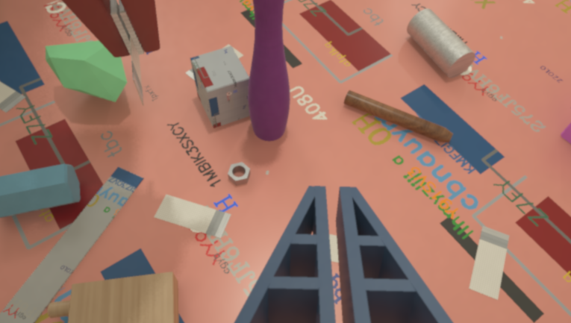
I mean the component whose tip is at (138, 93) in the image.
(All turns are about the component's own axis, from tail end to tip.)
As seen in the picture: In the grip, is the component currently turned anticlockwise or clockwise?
clockwise
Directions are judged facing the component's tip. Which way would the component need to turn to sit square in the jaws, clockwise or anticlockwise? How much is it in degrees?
anticlockwise, 4°
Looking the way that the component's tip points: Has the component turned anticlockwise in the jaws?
yes
